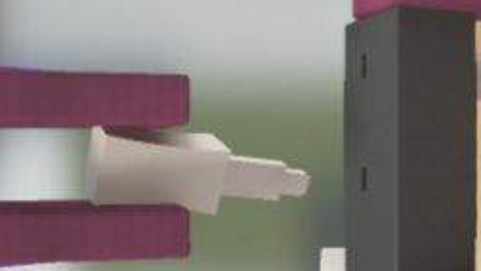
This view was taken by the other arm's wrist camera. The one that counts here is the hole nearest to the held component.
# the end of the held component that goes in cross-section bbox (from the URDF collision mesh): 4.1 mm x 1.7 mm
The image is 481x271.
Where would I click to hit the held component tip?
(306, 183)

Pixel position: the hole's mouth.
(364, 179)

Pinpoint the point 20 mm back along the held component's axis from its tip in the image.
(200, 172)

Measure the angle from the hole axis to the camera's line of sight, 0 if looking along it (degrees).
65

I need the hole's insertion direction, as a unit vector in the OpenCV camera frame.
[0.89, 0.00, 0.46]

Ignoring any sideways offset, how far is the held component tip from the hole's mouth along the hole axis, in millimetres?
10.0 mm

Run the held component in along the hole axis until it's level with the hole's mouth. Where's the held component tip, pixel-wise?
(358, 182)

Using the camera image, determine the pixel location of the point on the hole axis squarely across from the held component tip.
(311, 180)

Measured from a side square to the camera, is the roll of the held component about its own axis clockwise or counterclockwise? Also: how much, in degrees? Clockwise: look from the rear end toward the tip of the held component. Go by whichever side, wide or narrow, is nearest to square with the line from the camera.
Hard to tell from this view: somewhere between 49° clockwise and 10° clockwise. I'd look again from closer, or from another side.

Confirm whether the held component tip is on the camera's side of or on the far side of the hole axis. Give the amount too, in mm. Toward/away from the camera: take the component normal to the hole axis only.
2.6 mm to the far side

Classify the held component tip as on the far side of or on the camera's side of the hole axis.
Far side

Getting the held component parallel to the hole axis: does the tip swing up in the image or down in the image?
Up

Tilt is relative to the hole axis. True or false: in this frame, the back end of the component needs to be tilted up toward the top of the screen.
False

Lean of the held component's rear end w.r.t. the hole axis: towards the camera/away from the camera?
Towards

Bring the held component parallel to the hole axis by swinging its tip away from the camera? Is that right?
No

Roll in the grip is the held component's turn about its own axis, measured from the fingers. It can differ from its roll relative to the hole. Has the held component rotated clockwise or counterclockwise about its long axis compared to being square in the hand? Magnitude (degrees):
Can't tell exactly from this view: somewhere between 26° clockwise and 13° counterclockwise. I'd look again from closer, or from another side.

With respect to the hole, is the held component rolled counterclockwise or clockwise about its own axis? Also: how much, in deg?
Hard to tell from this view: somewhere between 27° clockwise and 12° counterclockwise. I'd look again from closer, or from another side.
